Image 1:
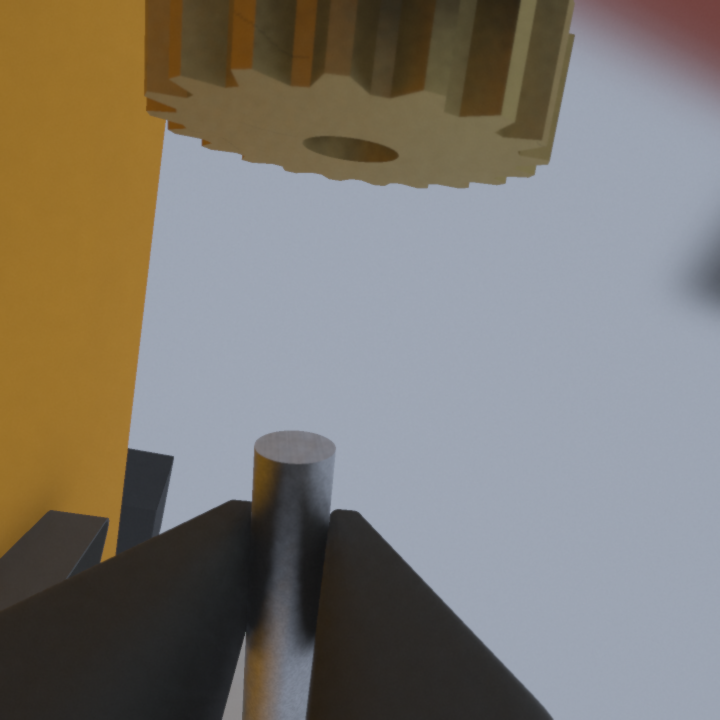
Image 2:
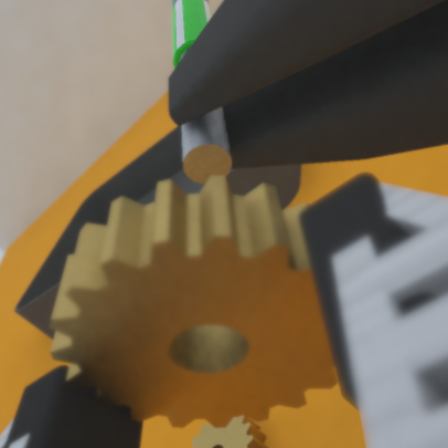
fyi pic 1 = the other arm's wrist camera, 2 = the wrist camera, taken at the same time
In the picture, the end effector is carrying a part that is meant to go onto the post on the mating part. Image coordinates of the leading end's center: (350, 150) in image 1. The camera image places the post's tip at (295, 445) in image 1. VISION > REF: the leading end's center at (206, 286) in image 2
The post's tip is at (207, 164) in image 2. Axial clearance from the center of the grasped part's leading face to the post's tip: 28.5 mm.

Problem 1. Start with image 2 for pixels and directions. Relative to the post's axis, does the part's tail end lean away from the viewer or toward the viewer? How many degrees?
Toward, 0.6°
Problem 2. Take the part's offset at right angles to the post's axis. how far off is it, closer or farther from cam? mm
closer, 2.5 mm
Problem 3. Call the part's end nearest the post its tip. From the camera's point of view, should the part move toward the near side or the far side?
Toward the far side.
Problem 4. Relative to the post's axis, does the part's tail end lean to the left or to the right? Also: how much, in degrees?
Left, 1.5°
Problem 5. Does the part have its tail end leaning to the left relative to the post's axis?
Yes
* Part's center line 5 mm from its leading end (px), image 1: (357, 88)
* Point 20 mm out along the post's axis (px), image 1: (309, 245)
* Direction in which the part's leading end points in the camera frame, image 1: [-0.12, 0.97, 0.23]
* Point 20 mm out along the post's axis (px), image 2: (216, 249)
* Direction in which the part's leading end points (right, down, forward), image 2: [-0.04, -0.59, 0.80]
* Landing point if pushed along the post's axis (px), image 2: (196, 153)
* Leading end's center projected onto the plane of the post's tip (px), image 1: (325, 446)
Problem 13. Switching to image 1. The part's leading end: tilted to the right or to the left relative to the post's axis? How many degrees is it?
Left, 1.3°
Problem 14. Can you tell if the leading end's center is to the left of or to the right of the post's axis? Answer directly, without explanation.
Right
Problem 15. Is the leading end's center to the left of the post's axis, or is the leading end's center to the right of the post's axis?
Right
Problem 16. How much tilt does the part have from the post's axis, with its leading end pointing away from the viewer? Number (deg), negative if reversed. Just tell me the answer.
-1.0
